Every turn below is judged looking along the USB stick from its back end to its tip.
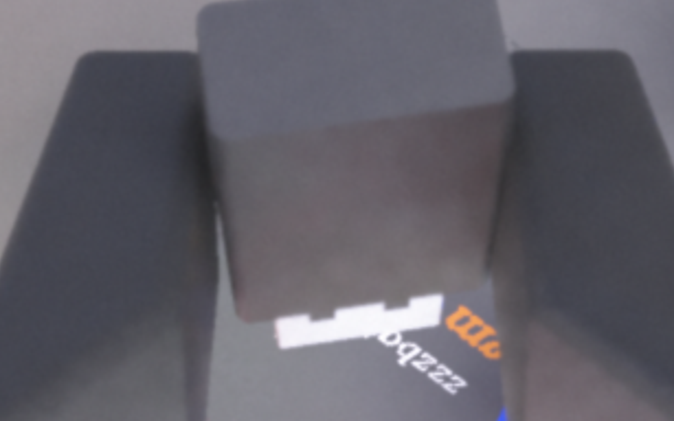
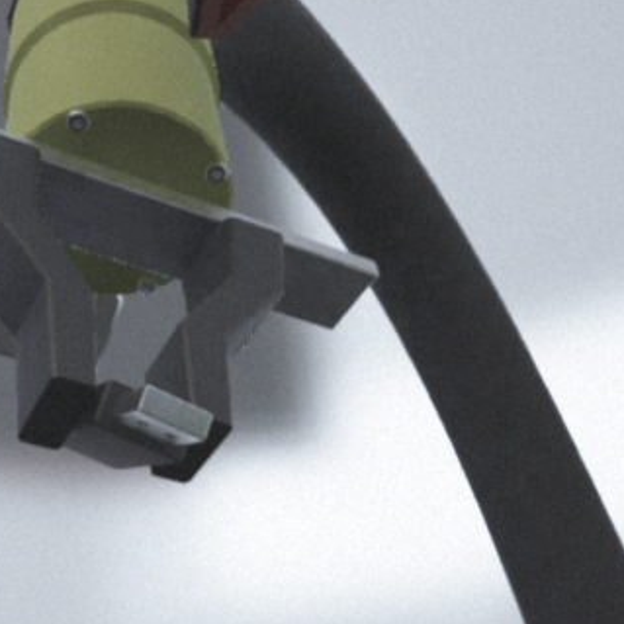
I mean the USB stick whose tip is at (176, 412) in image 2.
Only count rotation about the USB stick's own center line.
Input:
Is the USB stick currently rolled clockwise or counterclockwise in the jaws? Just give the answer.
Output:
Counterclockwise
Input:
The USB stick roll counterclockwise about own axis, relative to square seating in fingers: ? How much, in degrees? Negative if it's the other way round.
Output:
9
